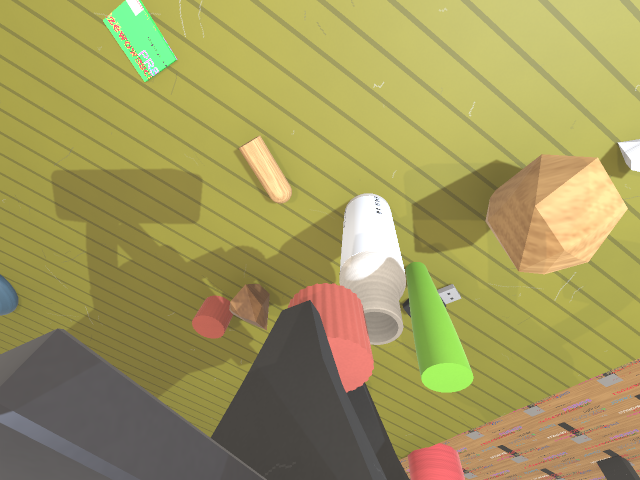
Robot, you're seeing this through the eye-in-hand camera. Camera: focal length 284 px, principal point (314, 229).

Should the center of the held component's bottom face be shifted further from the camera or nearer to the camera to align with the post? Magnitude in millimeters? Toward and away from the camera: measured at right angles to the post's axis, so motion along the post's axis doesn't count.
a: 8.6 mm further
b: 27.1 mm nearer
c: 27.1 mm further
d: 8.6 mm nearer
a
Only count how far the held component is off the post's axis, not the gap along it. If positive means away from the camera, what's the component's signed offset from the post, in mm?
-8.6 mm
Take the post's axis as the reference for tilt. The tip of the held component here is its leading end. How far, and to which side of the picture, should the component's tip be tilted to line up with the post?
7° to the right
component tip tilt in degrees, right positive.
-7
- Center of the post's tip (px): (375, 327)
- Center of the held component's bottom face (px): (325, 312)
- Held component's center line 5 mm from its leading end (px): (325, 322)
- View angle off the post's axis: 49°
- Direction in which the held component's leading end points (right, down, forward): [0.00, -0.50, 0.87]
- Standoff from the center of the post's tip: 1.8 mm
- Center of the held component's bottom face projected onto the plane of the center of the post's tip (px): (325, 308)
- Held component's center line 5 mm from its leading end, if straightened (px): (323, 322)
